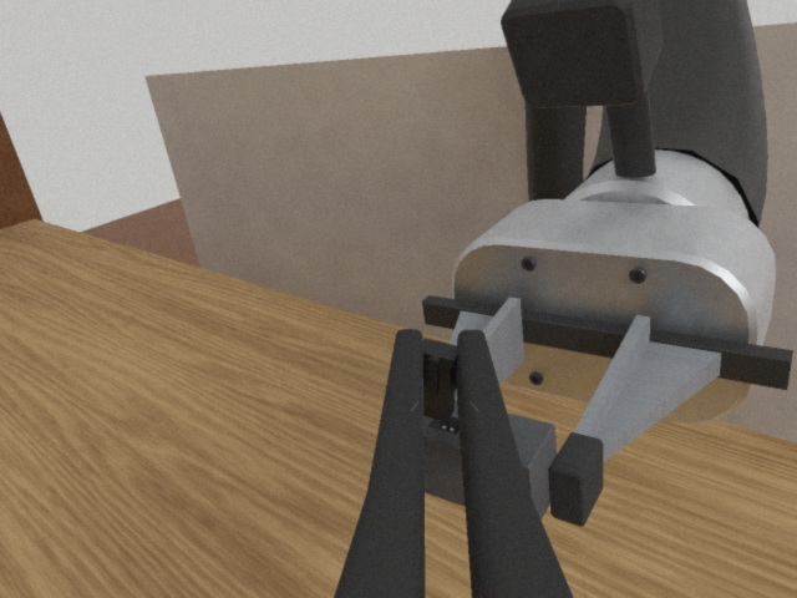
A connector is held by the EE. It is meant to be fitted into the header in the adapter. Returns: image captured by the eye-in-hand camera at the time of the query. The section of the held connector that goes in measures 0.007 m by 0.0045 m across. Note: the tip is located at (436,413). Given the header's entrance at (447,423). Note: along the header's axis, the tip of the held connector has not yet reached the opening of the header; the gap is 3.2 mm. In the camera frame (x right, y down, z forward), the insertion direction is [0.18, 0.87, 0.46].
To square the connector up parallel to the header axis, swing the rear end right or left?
Left
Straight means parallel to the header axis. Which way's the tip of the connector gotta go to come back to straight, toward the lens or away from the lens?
Toward
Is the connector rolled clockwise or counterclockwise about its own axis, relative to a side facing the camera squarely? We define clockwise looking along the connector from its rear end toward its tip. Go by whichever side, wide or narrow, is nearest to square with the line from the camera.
Clockwise
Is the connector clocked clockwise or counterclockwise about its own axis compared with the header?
Counterclockwise
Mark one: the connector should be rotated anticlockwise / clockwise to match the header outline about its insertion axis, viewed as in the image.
clockwise
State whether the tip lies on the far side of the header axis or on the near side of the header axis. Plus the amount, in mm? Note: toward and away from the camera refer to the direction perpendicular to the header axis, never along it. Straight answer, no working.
0.3 mm to the far side
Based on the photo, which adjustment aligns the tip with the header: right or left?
Right
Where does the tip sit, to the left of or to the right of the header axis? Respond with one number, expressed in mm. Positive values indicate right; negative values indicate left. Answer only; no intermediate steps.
-1.9
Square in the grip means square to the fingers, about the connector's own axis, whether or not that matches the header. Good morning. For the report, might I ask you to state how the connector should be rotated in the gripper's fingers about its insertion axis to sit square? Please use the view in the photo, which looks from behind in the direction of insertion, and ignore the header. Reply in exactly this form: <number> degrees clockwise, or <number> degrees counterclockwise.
21 degrees counterclockwise
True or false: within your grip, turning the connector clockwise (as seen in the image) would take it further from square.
True
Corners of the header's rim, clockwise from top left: (438,412), (466,420), (456,434), (427,426)
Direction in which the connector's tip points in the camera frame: [0.01, 0.83, 0.56]
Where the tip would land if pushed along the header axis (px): (438,423)
